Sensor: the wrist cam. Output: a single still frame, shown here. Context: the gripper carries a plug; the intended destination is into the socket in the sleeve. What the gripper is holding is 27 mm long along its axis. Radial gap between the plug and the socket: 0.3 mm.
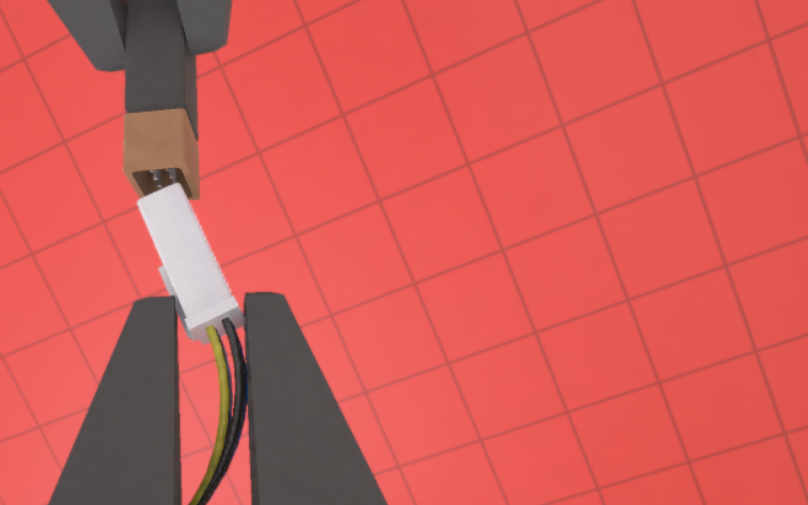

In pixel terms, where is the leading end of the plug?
[164, 203]

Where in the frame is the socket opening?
[163, 185]

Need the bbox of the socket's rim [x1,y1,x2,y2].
[130, 167, 193, 201]

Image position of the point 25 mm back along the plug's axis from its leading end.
[216, 319]

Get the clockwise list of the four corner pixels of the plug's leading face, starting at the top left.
[135, 200], [178, 180], [191, 206], [152, 224]

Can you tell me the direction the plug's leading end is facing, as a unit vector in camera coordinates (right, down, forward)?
[-0.43, -0.84, 0.34]

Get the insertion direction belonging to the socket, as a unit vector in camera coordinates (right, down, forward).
[-0.08, -0.92, 0.38]

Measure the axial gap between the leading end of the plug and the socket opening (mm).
3 mm

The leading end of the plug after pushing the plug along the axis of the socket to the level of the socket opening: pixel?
[164, 189]

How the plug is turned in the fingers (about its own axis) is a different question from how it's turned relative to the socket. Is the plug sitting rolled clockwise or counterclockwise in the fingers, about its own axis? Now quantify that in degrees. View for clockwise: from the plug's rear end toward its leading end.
Counterclockwise, 10°

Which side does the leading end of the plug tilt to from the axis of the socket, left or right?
Left

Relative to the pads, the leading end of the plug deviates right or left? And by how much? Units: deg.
Left, 21°

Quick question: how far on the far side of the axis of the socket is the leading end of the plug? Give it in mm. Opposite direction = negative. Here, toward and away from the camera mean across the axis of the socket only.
2

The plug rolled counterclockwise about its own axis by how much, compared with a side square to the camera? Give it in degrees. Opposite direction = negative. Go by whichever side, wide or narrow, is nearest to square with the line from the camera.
3
